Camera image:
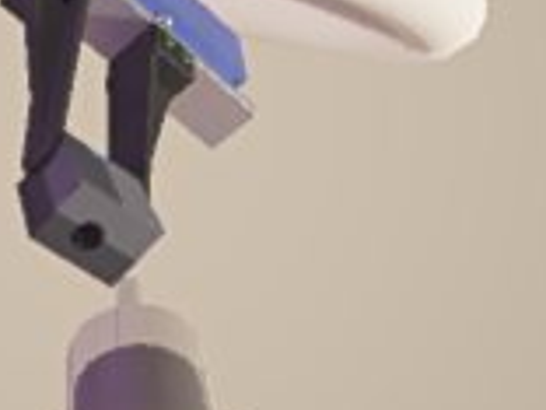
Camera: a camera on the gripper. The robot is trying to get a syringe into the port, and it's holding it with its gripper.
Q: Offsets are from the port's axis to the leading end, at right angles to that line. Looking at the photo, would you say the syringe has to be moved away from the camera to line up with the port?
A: No

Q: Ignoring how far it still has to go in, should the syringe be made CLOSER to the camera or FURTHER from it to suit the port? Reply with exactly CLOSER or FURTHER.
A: CLOSER

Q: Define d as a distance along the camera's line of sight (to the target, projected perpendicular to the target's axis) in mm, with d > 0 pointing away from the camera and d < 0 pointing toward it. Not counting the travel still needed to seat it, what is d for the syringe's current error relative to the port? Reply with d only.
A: 3.1

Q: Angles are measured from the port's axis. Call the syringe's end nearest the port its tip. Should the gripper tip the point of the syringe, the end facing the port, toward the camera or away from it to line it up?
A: Toward the camera

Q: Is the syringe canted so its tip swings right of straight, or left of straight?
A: Right

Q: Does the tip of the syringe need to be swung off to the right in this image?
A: No.

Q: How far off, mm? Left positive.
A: -4.3 mm
